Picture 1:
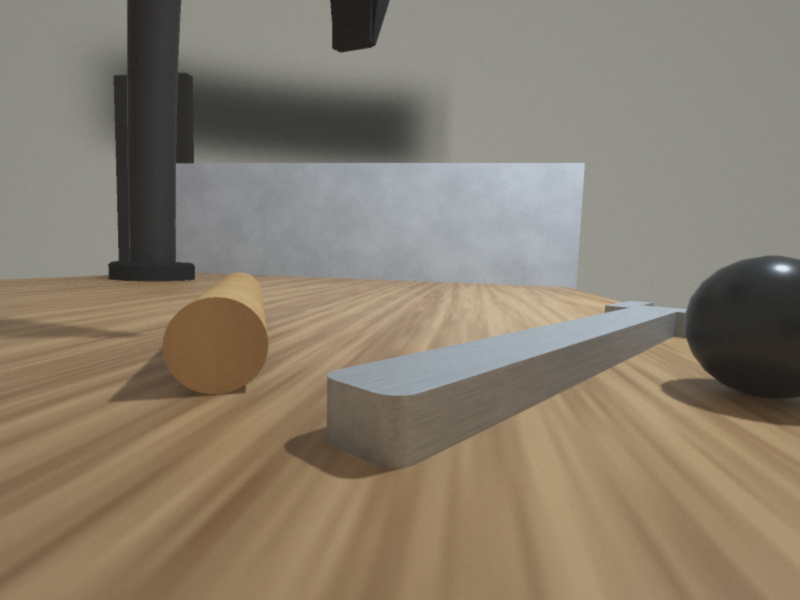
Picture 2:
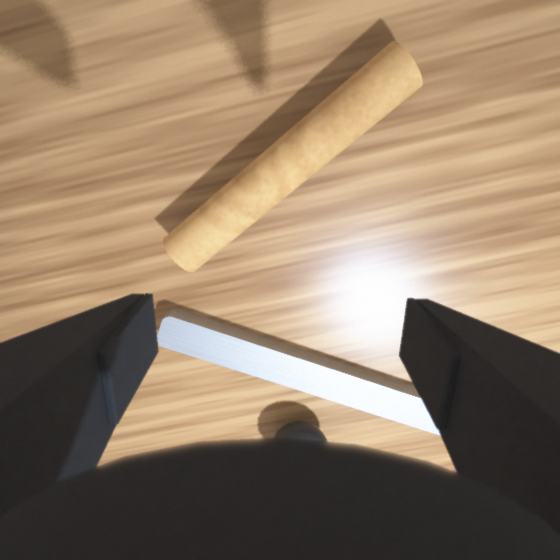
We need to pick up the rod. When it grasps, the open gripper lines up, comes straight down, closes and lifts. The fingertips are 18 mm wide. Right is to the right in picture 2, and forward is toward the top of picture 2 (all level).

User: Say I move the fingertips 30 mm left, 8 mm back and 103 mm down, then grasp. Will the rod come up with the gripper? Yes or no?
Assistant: No
